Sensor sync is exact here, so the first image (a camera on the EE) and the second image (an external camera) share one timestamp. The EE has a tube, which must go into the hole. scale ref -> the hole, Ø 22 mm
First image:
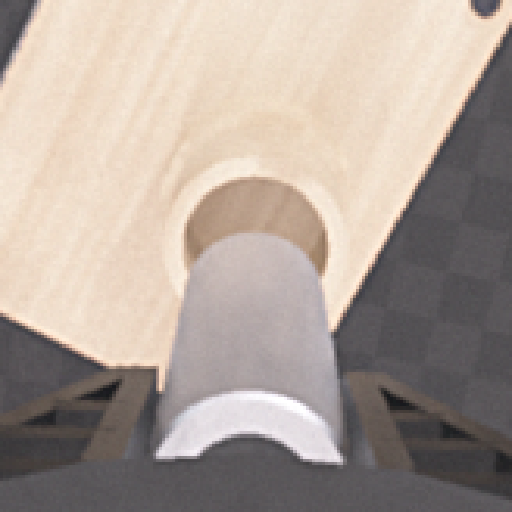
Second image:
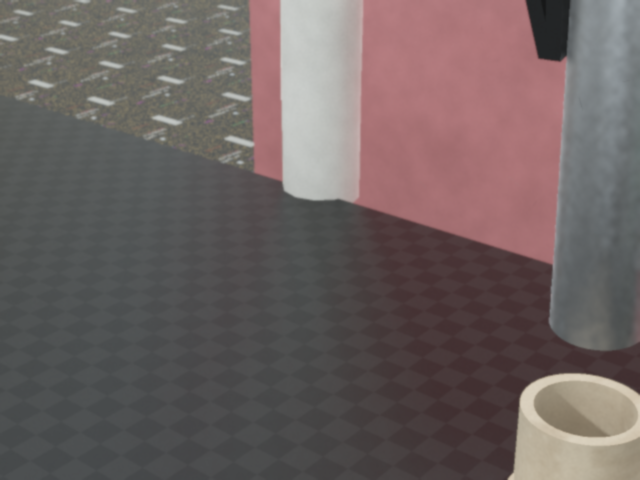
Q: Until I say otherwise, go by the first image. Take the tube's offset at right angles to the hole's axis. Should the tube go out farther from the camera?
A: No
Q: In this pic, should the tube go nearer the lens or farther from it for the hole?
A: Nearer
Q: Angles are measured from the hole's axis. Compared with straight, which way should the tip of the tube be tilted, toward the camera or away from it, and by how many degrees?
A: Toward the camera, 4°
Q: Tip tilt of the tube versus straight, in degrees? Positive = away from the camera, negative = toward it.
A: +4°
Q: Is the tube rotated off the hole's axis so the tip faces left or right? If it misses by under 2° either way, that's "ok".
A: ok
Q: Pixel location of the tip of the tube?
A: (254, 302)
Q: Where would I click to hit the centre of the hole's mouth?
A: (255, 248)
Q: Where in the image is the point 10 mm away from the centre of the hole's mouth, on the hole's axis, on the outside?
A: (254, 266)
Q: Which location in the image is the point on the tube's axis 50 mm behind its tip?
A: (251, 396)
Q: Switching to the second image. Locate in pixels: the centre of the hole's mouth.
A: (585, 407)
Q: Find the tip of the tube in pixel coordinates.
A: (597, 323)
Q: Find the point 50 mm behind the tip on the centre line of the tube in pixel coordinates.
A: (618, 98)
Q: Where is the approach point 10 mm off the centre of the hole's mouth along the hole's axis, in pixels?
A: (590, 367)
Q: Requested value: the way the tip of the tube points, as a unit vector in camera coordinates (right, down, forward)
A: [0.05, 0.88, 0.48]
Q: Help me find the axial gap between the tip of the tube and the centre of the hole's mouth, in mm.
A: 19 mm
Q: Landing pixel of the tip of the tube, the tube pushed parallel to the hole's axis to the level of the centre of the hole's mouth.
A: (588, 401)
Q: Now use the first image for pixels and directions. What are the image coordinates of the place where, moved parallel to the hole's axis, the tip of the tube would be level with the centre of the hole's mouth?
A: (255, 265)
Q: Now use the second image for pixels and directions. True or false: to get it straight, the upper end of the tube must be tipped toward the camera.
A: False
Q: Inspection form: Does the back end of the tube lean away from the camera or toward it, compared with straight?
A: The back end leans 4° toward the camera.
